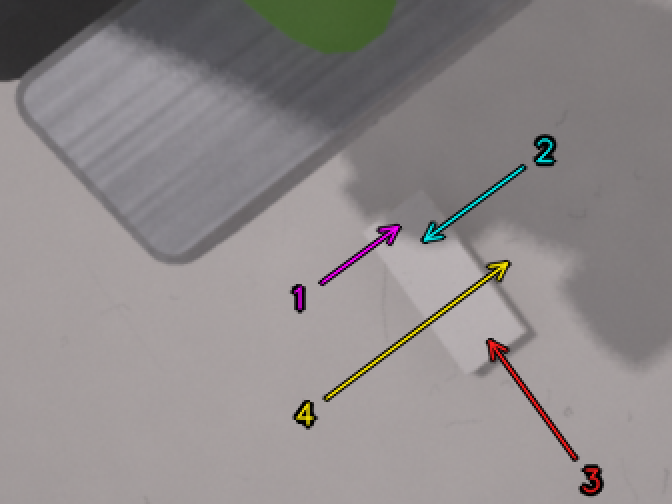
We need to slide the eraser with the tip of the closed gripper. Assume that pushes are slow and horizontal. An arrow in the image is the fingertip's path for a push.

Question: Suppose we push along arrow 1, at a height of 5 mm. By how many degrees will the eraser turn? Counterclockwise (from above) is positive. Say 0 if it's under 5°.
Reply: -22
